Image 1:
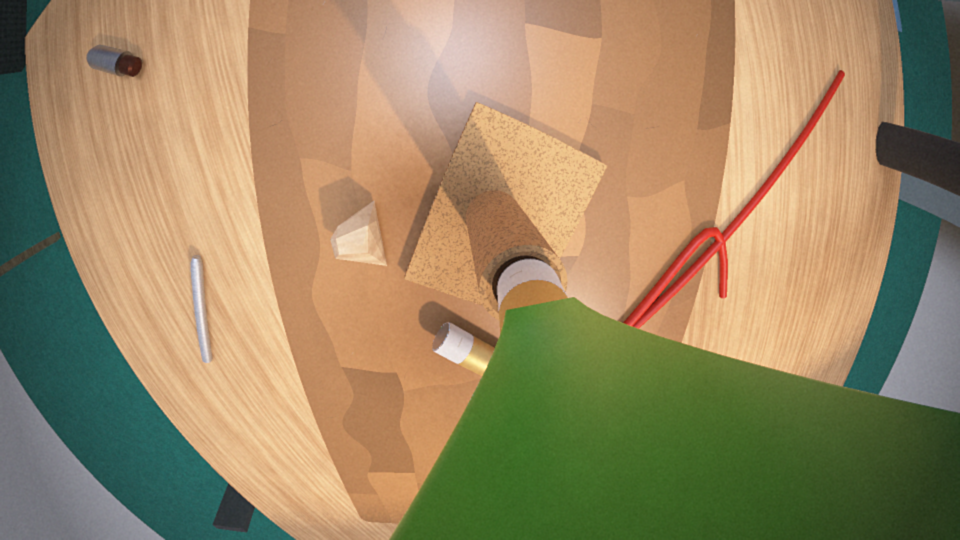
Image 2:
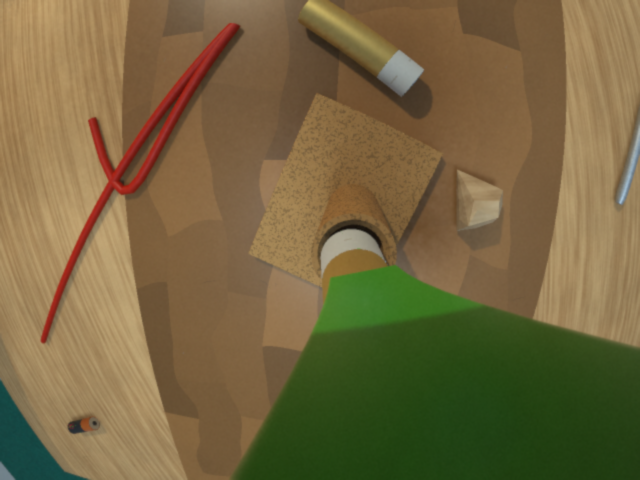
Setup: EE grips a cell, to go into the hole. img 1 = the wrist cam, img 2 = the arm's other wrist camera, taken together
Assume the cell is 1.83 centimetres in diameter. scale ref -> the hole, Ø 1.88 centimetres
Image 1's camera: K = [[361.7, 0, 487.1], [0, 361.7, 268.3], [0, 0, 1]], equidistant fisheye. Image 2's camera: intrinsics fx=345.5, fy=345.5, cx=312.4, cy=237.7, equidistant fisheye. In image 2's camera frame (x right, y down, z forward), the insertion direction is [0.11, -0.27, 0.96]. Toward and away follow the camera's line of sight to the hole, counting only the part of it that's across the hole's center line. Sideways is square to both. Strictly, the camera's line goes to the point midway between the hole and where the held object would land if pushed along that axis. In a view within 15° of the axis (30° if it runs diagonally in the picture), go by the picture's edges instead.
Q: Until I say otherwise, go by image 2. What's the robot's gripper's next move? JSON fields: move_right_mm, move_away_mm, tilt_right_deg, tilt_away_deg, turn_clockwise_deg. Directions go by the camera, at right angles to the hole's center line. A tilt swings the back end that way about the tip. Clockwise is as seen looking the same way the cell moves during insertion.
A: {"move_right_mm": 1.1, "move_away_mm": -0.1, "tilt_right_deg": -6, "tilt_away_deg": -5, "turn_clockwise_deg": 0}
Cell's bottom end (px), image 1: [528, 288]
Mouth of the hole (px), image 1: [524, 287]
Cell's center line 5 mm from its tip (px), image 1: [530, 295]
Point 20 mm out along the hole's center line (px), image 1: [540, 324]
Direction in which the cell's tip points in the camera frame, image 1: [0.00, -0.35, 0.94]
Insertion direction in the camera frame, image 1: [-0.11, -0.41, 0.90]
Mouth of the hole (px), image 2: [353, 255]
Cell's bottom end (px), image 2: [350, 257]
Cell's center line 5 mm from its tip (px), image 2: [352, 264]
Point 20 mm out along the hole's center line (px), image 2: [354, 280]
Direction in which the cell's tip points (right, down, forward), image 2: [0.00, -0.35, 0.94]
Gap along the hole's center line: 1.2 mm
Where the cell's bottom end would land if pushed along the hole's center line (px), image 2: [350, 256]
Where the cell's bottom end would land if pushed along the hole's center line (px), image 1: [527, 286]

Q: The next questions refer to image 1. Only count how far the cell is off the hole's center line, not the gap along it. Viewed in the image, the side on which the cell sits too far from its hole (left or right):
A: Right

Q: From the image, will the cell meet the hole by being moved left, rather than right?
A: Yes
